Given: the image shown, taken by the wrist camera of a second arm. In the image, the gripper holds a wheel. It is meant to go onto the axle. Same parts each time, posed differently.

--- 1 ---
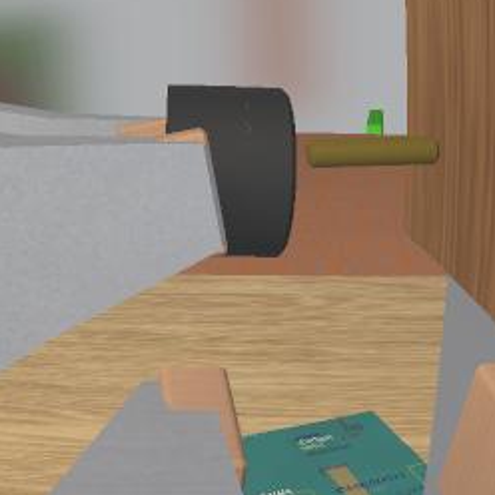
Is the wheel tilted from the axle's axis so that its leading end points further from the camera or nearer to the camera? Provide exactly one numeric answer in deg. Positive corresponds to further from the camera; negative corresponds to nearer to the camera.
1
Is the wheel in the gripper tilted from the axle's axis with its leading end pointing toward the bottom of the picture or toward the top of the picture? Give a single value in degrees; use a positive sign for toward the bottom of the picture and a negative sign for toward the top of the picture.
4

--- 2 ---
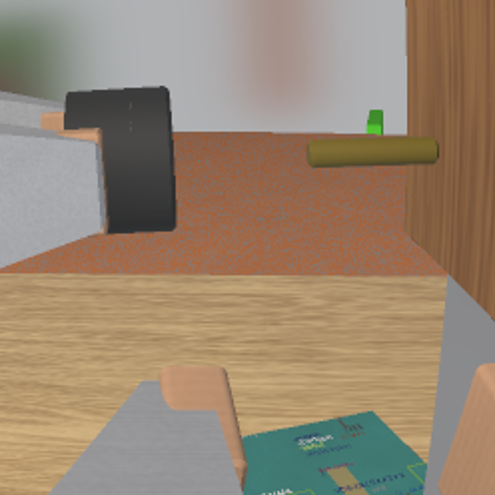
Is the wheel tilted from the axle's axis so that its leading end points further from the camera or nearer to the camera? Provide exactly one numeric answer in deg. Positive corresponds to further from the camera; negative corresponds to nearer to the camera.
0
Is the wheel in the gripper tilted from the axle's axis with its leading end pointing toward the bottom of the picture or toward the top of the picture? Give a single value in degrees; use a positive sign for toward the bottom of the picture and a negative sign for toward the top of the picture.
0
